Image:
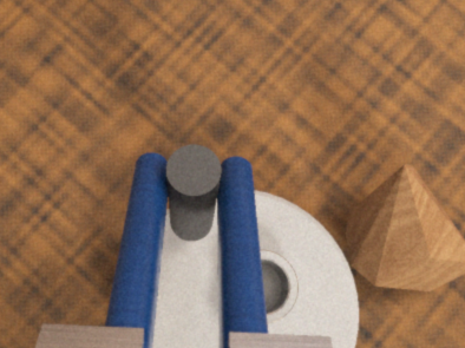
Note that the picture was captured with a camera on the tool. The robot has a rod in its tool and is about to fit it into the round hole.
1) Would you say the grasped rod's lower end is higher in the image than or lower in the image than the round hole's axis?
Higher
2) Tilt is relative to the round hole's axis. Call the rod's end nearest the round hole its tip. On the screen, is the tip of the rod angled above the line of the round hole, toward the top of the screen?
No
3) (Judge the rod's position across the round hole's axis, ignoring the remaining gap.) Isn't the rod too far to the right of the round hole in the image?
No
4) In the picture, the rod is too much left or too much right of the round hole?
Too much left
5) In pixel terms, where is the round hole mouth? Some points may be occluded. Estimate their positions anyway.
[261, 286]
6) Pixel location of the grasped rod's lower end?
[191, 220]
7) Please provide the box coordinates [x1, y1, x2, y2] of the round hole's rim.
[234, 259, 288, 313]
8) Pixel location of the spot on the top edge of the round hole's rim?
[261, 259]
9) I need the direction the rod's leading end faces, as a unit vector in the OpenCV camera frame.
[-0.02, 0.34, 0.94]
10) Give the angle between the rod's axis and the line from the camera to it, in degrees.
16°
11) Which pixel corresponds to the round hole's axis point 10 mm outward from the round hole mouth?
[264, 285]
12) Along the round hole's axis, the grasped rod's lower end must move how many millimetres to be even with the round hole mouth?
Hard to tell when looking along the axis: roughly 0 to 10 mm. A side view would help.
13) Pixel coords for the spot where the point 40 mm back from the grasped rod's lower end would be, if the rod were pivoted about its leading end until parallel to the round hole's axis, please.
[189, 203]
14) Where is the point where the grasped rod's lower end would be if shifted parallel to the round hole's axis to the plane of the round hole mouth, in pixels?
[191, 220]
